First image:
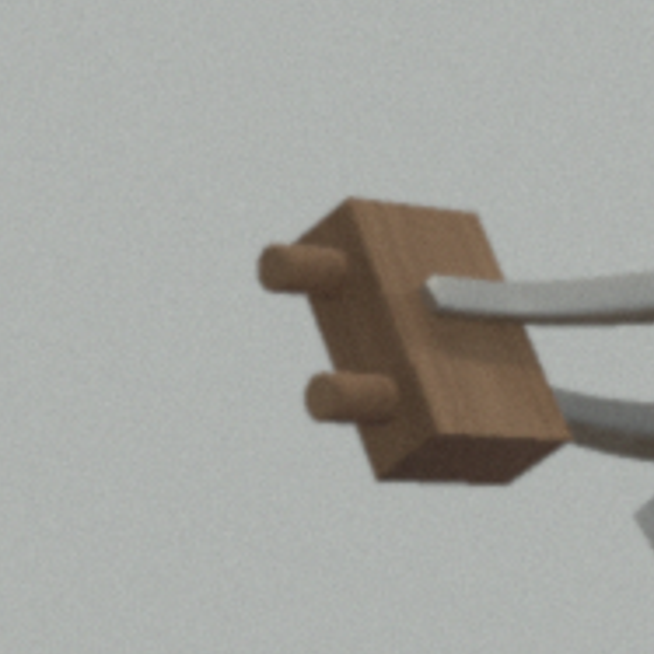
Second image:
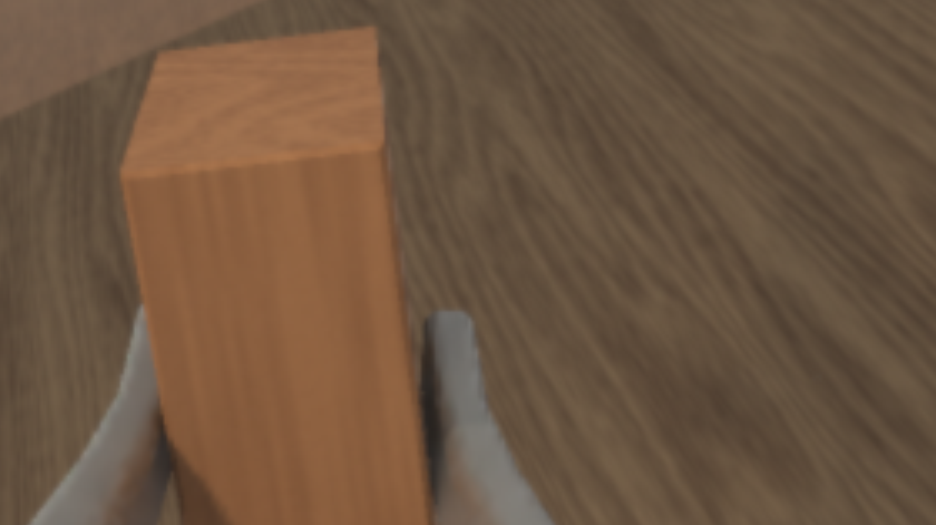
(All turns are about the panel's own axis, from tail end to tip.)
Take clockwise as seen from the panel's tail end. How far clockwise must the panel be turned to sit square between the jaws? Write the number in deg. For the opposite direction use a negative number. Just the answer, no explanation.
+10
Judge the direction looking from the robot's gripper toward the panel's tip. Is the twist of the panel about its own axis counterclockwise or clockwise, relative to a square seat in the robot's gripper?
Counterclockwise
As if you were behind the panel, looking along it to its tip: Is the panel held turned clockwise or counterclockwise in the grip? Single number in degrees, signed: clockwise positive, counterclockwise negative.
-10
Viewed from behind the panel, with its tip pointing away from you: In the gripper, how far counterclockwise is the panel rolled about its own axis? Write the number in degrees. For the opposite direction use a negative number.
+10
